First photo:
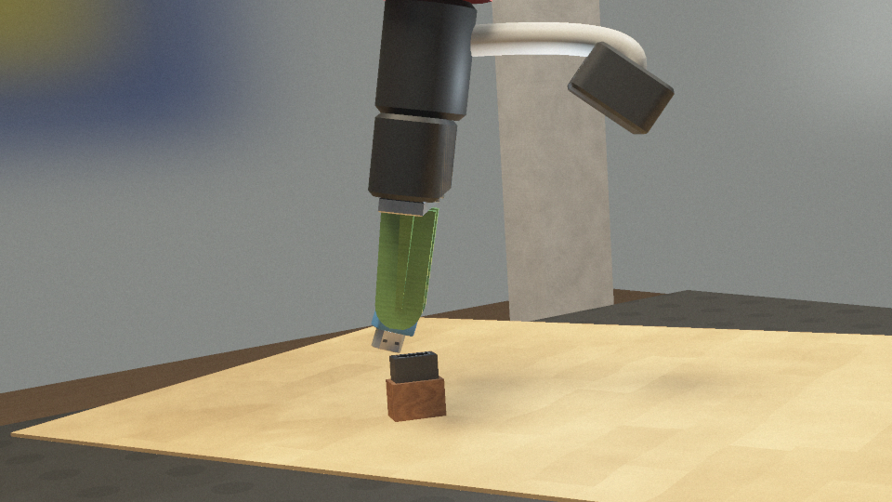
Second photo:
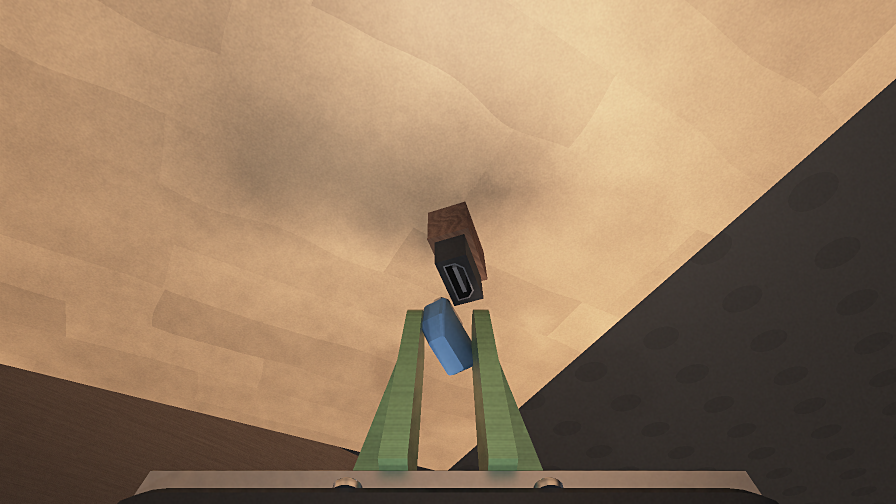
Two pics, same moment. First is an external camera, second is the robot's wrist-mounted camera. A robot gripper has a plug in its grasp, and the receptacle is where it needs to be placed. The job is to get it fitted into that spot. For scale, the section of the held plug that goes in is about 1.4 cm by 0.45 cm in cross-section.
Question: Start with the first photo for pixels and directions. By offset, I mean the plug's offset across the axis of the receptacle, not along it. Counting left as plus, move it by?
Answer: -11.9 mm
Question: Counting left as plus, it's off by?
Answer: 11.9 mm
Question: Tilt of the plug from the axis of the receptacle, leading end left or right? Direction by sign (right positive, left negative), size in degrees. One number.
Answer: -20.1
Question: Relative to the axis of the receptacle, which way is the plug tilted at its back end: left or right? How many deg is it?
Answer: right, 20.1 deg
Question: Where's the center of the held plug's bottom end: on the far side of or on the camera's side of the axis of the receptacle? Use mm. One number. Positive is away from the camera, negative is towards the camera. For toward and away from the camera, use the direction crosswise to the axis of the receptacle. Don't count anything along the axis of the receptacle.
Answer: 4.5
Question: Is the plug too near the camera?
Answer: No
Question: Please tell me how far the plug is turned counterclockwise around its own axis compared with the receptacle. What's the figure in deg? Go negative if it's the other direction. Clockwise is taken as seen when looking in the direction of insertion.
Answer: 10.4
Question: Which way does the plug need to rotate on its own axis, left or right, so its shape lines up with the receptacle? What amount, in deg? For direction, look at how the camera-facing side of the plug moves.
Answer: left, 10.4 deg
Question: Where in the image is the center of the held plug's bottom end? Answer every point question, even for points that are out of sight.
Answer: (386, 349)
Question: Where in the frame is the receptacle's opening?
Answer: (413, 355)
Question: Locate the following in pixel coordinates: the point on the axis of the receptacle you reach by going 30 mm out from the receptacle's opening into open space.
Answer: (408, 289)
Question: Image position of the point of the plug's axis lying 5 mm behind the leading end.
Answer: (389, 339)
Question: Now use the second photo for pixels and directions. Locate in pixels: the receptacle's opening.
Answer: (459, 281)
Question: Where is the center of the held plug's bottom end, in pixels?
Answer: (449, 313)
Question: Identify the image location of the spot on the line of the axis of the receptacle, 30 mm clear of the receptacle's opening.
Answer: (464, 356)
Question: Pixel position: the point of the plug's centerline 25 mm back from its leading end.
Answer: (446, 353)
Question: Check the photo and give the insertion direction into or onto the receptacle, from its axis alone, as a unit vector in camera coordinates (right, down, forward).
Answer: [-0.02, -0.61, 0.80]
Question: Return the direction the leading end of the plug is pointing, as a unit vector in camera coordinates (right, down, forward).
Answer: [0.04, -0.30, 0.95]
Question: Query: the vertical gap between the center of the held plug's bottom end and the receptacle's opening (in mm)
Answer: 2.3 mm
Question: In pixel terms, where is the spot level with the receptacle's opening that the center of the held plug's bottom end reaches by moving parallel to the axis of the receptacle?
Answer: (449, 308)
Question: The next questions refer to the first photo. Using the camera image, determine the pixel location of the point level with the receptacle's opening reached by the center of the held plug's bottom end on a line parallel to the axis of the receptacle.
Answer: (386, 355)
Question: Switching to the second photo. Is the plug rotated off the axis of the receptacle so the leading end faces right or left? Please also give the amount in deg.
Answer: right, 2.6 deg
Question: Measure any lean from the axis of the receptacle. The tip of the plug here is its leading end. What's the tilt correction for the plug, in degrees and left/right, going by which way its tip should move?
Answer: 2.6° left
